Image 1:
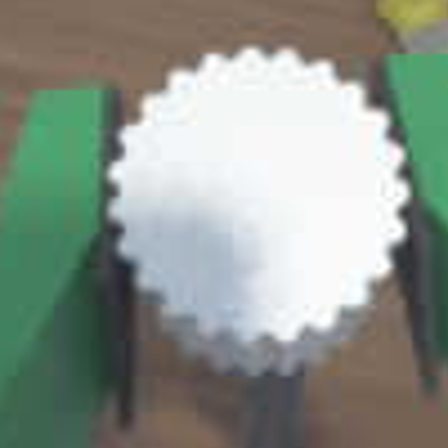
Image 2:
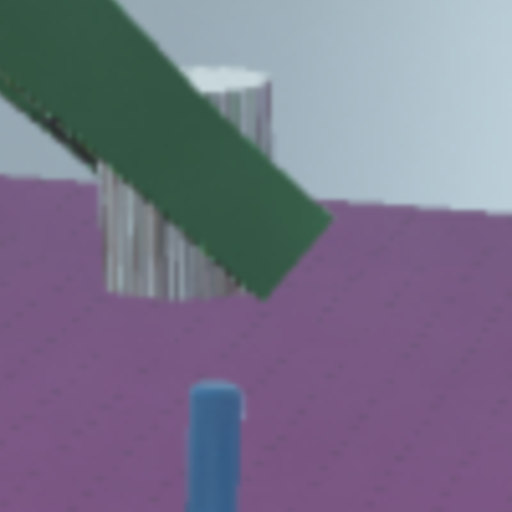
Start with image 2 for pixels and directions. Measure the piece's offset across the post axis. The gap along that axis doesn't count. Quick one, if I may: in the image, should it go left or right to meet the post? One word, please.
right
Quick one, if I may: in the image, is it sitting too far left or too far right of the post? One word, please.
left
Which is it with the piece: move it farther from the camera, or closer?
Move it farther from the camera, 1.1 mm.
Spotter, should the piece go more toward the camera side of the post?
No
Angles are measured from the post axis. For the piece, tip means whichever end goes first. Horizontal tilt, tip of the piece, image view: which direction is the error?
Right
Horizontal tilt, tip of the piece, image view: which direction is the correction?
Left
